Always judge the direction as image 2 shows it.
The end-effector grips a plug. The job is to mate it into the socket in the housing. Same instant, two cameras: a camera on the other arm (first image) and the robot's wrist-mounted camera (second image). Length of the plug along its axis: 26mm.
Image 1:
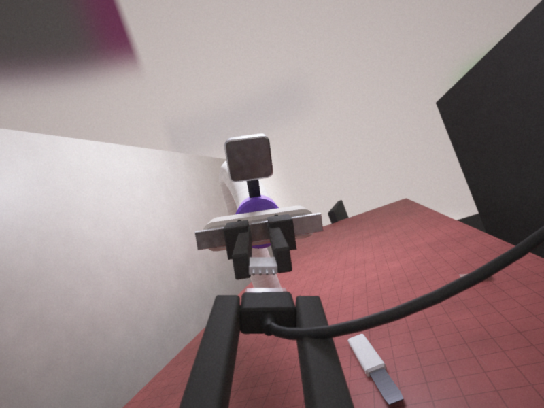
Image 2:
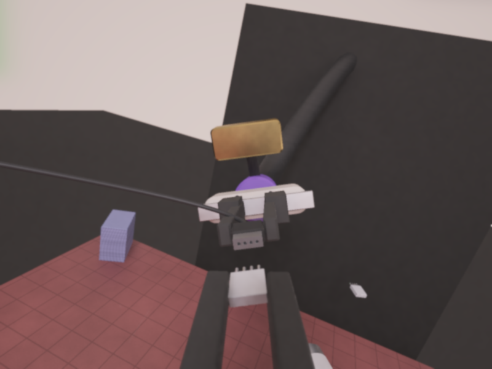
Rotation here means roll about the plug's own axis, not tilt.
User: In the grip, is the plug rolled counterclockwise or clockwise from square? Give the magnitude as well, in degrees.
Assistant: counterclockwise, 8°

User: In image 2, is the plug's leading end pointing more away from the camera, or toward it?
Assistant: away
